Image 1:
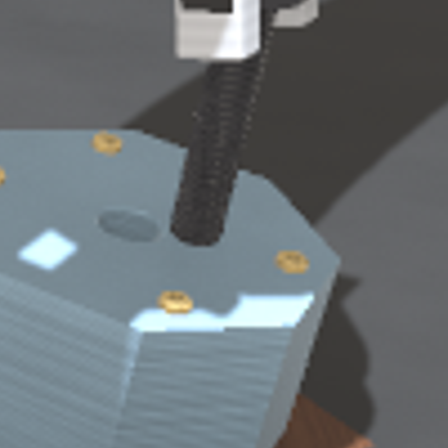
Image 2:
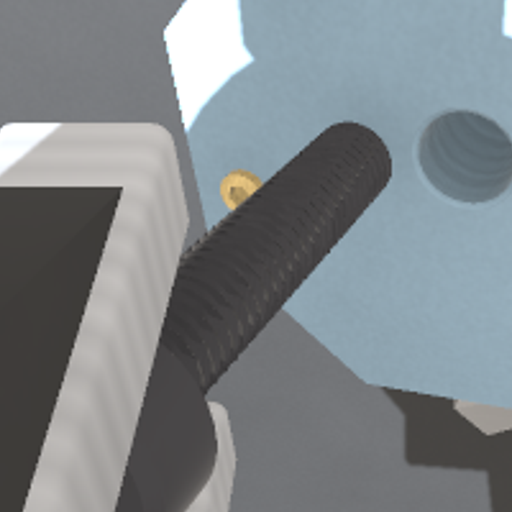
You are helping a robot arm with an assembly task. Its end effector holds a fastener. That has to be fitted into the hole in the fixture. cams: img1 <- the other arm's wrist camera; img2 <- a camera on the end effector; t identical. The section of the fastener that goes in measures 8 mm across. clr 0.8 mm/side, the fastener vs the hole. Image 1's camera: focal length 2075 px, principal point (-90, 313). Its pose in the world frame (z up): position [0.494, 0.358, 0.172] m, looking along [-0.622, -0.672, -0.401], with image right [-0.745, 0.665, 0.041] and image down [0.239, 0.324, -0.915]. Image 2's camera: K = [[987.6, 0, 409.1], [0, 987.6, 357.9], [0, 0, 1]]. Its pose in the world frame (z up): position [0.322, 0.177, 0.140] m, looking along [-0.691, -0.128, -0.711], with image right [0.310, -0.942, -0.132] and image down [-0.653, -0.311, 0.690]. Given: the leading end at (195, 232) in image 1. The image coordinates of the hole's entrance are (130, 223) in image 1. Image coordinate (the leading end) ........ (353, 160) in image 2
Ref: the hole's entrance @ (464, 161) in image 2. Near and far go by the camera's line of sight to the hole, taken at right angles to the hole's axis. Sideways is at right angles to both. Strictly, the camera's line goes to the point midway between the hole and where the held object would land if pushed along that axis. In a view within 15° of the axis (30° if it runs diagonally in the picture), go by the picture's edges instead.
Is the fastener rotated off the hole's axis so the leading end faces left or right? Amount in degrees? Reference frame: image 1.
right, 2 degrees

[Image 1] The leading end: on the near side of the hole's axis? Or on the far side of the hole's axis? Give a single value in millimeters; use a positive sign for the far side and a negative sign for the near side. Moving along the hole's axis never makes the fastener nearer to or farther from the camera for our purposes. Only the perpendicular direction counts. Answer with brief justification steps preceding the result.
Image 1: leading end at (195, 232), hole at (130, 223)
Image 2: leading end at (353, 160), hole at (464, 161)
Let g be the gap along the axis, d the offset away from image 1's camera, and s the offset to the right in image 1
s ≈ 9.7 mm
In image 1 it looks 1.2 mm out along the axis: 0.88 g + 0.47 d - 0.01 s = 1.2
In image 2 it looks -9.1 mm across the axis (right is positive): 0.66 d - 0.75 s = -9.1
Solving: g = 3.0 mm, d = -2.8 mm
Answer: -2.8

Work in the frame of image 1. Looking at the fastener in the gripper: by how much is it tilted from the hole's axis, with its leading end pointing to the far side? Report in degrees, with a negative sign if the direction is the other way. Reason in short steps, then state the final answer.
Leading end at (195, 232)
20 mm back along its center line: (222, 119)
If it were straight, that would be at (229, 113)
The difference has a component of 7.0 px to the near side
At about 2.91 px/mm, that's 7.0 / 2.91 = 2.4 mm
Its back end leans asin(2.4 / 20) = 7° that way, so its leading end points to the far side
Answer: 7

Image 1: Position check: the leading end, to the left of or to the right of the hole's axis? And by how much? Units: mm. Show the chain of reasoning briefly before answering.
Leading end at (195, 232), hole at (130, 223)
Gap along the axis ≈ 2.9 mm
Pushed straight in, it lands at (190, 249)
Its miss has a component of 64.8 px right
Scale that way ≈ 6.71 px/mm
Offset = 64.8 / 6.71 = 9.7 mm
Answer: right, 9.7 mm
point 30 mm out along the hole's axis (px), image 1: (177, 44)
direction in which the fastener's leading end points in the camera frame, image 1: [-0.11, 0.78, 0.62]
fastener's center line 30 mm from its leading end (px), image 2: (201, 312)
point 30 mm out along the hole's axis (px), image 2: (351, 357)
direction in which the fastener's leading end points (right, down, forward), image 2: [0.31, -0.52, 0.80]
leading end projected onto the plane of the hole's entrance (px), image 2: (364, 146)

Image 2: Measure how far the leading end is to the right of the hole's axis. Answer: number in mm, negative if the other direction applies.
-8.7
